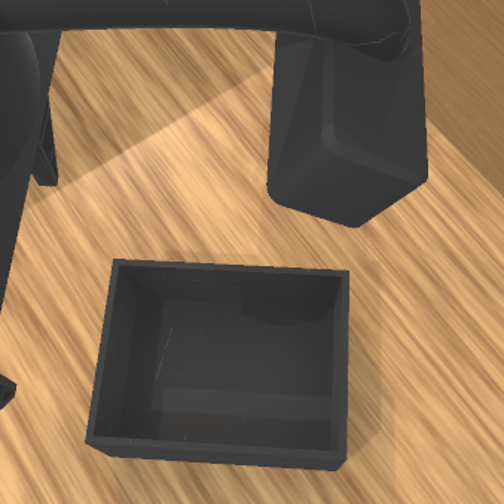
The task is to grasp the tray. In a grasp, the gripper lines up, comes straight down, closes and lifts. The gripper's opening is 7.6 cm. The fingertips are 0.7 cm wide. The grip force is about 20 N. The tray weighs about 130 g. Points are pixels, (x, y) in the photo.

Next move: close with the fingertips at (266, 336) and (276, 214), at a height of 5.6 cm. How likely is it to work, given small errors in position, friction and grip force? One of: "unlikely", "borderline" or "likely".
borderline
